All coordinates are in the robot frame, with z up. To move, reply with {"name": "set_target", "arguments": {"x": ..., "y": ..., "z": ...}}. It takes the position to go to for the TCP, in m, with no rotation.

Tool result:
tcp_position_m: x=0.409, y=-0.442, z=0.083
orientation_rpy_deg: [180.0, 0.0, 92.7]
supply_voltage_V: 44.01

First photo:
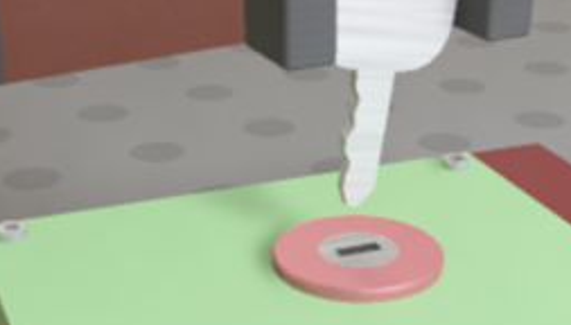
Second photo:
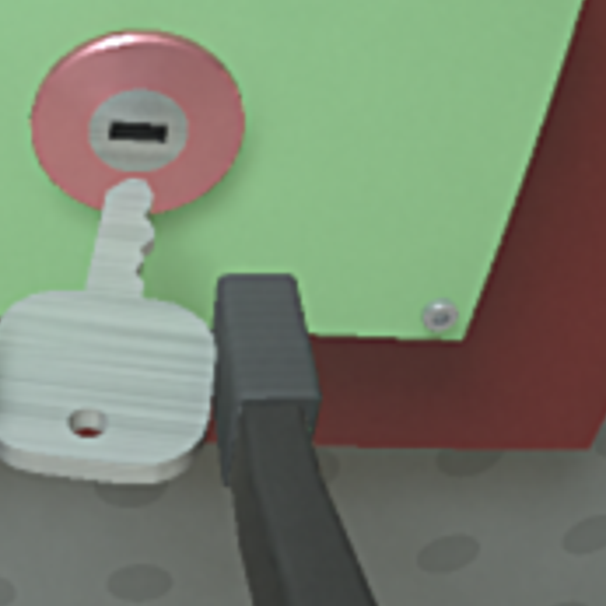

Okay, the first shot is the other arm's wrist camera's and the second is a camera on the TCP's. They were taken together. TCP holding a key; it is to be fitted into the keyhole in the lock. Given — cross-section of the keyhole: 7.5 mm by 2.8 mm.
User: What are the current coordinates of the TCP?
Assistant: x=0.409, y=-0.442, z=0.083
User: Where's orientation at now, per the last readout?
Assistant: [180.0, 0.0, 92.7]
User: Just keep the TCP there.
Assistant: {"name": "set_target", "arguments": {"x": 0.409, "y": -0.442, "z": 0.083}}
